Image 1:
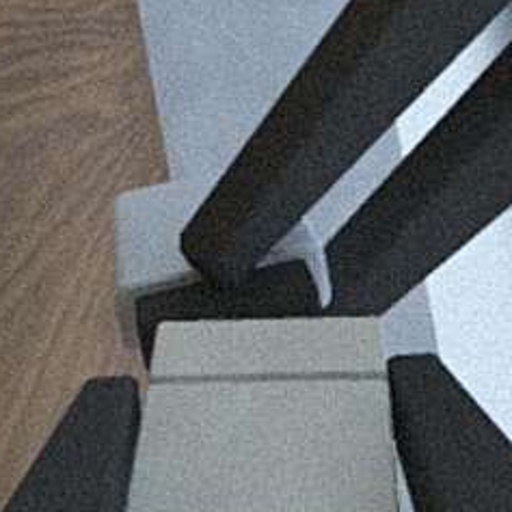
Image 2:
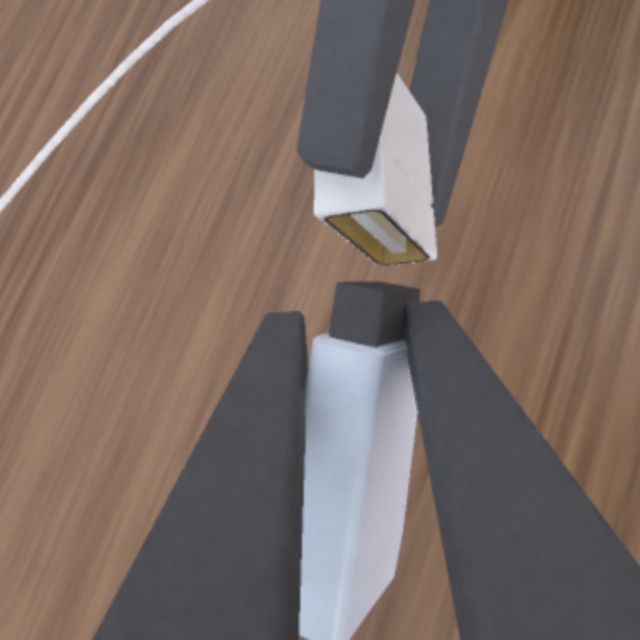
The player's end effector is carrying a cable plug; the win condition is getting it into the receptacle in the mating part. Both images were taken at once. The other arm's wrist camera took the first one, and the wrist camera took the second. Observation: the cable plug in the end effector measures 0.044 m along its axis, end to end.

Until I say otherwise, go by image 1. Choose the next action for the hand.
Swing the cable plug's back end 11° right and 17° toward the camera, pivoting on its leading end. Turn it 4° counterclockwise, as seen from its back end. Shift the cable plug 5.4 mm right and 2.6 mm toward the camera. Then slide it straight in.
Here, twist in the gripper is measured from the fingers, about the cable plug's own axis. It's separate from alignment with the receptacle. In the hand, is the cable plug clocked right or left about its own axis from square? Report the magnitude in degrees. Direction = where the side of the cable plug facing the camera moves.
right, 18°
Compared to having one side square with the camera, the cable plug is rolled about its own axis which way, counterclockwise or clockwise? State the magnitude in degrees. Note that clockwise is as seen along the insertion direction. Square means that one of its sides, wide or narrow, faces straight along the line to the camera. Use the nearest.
counterclockwise, 3°
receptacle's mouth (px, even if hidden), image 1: [271, 348]
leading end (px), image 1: [232, 327]
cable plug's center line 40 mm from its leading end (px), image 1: [201, 210]
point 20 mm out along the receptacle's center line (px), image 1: [276, 242]
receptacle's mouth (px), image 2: [380, 239]
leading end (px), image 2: [382, 285]
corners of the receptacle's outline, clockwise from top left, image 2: [325, 217], [378, 210], [427, 259], [382, 264]
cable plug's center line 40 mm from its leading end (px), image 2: [343, 567]
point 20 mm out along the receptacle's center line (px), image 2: [385, 377]
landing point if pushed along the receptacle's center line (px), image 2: [380, 251]
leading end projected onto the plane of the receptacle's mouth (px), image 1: [229, 360]
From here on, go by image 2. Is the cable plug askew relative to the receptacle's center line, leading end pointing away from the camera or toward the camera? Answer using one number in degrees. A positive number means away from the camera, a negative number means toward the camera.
-18
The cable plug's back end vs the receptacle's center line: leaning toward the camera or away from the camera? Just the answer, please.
away
